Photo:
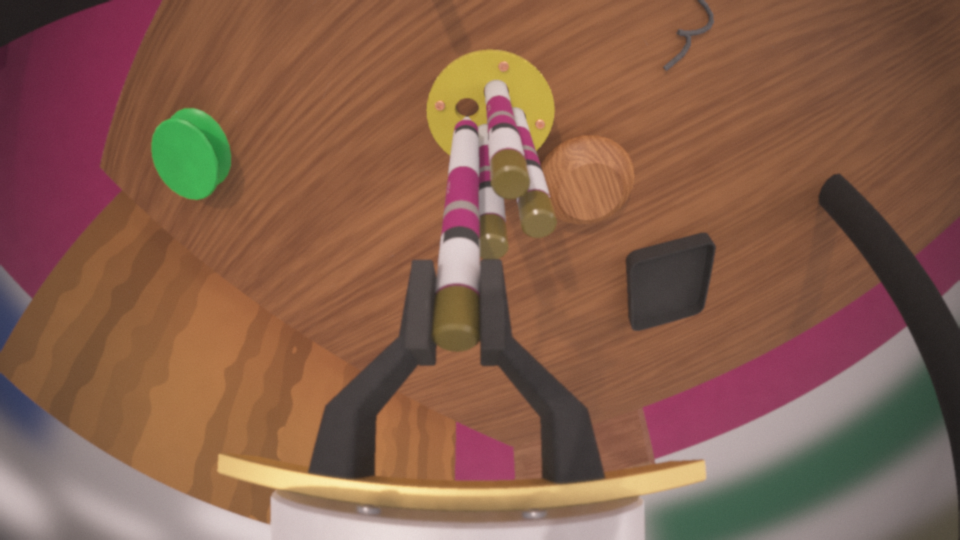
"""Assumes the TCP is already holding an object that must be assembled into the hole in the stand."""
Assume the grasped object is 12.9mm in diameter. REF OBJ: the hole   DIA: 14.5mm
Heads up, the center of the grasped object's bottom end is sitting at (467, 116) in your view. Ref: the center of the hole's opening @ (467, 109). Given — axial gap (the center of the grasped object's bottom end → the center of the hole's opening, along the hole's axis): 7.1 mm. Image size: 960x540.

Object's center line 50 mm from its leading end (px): (464, 157)
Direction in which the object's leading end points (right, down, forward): [-0.01, -0.71, 0.71]
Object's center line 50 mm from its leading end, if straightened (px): (464, 154)
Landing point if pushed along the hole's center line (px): (467, 112)
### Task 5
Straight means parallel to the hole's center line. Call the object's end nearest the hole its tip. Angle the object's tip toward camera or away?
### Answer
away
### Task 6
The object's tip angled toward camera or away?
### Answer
toward
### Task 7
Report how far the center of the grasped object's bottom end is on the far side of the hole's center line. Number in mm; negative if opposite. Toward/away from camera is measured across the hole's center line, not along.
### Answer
2.3
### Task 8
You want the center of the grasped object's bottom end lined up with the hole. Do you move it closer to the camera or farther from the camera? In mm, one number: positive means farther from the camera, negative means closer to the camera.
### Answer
-2.3
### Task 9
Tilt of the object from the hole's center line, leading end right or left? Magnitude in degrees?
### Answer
Left, 0.2°
